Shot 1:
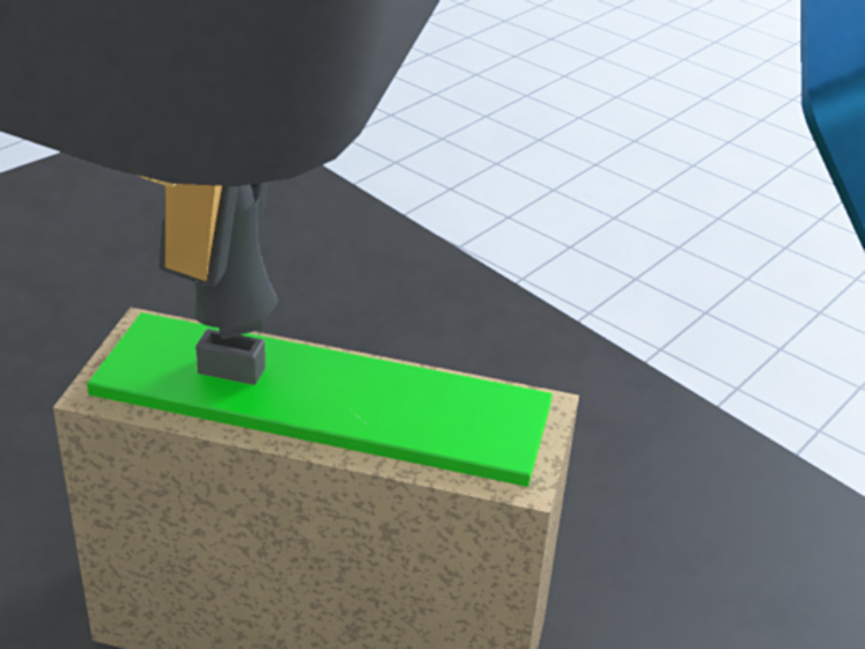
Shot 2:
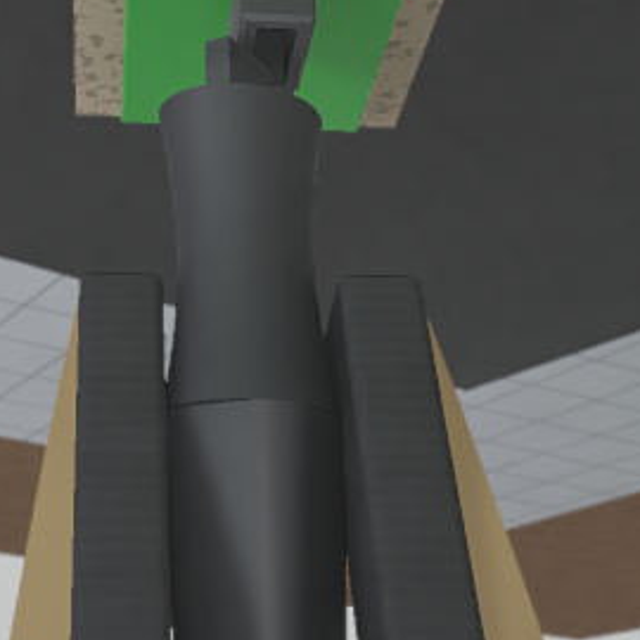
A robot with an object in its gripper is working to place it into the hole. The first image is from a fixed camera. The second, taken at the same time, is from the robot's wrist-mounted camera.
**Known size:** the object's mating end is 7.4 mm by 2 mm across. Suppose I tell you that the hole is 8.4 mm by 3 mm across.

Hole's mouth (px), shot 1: [230, 341]
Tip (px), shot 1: [241, 331]
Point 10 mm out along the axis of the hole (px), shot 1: [227, 295]
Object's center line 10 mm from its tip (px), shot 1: [231, 285]
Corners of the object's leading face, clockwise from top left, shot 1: [219, 333], [260, 323], [262, 329], [221, 339]
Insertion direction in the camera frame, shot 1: [-0.06, 0.80, 0.59]
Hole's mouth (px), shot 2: [271, 58]
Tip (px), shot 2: [238, 55]
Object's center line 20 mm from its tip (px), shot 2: [248, 317]
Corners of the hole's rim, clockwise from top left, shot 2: [257, 27], [297, 29], [284, 87], [246, 85]
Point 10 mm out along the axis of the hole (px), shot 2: [274, 175]
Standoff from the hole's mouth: 0.6 mm
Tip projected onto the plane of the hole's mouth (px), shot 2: [238, 49]
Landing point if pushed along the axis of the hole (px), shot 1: [241, 334]
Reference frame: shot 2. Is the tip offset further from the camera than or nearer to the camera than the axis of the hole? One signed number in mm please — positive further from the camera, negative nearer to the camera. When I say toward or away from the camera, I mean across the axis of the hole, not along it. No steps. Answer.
-1.4
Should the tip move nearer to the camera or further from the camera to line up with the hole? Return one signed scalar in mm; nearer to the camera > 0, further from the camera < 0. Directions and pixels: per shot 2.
-1.4
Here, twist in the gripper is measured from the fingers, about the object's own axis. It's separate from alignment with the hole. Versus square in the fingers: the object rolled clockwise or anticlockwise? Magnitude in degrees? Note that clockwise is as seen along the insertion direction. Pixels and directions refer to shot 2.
31° anticlockwise
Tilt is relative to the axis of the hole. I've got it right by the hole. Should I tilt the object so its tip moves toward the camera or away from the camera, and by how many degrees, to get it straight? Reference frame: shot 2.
Tip away from the camera, 7°
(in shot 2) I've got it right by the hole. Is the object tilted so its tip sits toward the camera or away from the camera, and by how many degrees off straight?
Tip toward the camera, 7°
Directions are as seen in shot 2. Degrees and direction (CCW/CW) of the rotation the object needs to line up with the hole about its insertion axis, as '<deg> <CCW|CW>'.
31 CW
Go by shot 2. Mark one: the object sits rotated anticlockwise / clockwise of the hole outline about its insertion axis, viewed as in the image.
anticlockwise
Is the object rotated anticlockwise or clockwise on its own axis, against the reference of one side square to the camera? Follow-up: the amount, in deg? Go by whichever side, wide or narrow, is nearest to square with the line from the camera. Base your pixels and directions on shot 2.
25° anticlockwise
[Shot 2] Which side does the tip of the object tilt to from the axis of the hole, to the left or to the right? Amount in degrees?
1° left
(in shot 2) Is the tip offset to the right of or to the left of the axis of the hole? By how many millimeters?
2.5 mm left
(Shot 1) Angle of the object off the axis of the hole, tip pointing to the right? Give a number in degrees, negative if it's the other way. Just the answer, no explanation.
7
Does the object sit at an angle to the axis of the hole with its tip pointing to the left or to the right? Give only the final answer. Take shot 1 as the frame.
Right
